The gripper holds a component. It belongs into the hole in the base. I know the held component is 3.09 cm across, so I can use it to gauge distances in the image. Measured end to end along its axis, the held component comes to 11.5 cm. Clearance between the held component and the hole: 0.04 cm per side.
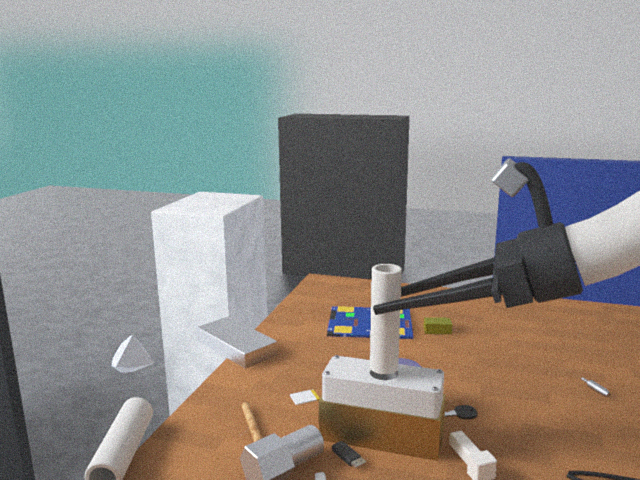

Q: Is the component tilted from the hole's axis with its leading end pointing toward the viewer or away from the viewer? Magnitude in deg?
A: 0 degrees
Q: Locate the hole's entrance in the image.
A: (383, 373)
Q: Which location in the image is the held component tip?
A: (384, 367)
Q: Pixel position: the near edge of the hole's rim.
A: (383, 380)
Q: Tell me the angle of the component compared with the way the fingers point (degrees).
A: 70
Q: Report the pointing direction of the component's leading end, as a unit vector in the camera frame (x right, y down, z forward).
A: [0.01, 0.96, 0.29]
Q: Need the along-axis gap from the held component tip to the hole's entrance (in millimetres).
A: 7.2
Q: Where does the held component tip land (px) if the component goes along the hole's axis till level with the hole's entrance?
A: (383, 373)
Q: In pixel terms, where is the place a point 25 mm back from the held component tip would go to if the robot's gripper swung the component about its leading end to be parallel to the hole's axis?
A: (384, 346)
